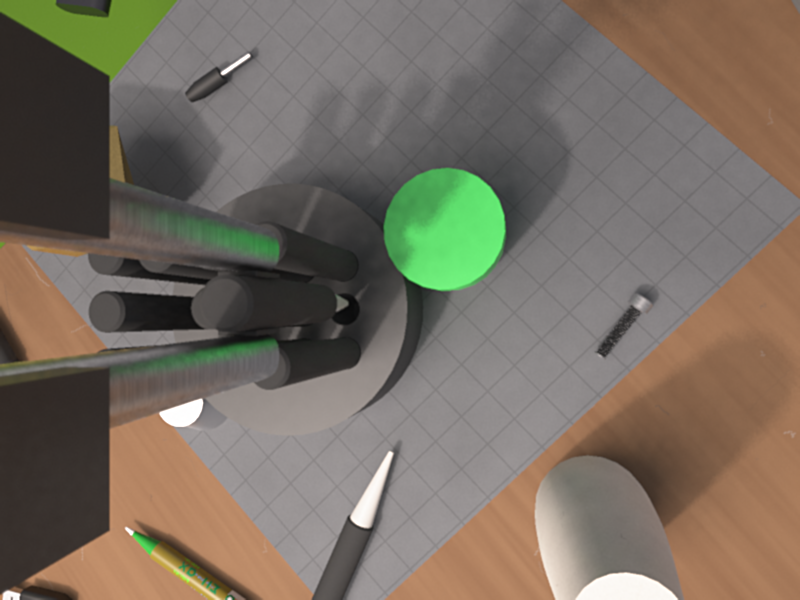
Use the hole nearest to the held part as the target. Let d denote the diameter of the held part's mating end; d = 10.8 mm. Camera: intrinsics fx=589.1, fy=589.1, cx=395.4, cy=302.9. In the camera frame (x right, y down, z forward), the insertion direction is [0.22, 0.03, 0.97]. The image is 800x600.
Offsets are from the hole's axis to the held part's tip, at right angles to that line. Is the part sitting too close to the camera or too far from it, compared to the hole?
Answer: Too close
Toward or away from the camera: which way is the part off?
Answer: Toward the camera
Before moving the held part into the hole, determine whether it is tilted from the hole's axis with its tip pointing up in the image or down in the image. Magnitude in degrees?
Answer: 1 degree up
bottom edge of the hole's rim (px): [343, 325]
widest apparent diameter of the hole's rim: 33 px
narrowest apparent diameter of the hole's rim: 31 px
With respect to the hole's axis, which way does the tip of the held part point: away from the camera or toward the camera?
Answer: away
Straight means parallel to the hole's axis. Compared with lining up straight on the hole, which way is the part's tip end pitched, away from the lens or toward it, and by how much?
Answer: Away from the lens, 3°
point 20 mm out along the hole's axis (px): [328, 308]
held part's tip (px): [345, 303]
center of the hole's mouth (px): [344, 309]
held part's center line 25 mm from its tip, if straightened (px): [325, 301]
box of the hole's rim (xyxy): [328, 293, 359, 325]
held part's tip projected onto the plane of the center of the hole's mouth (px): [346, 303]
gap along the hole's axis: 1.3 mm
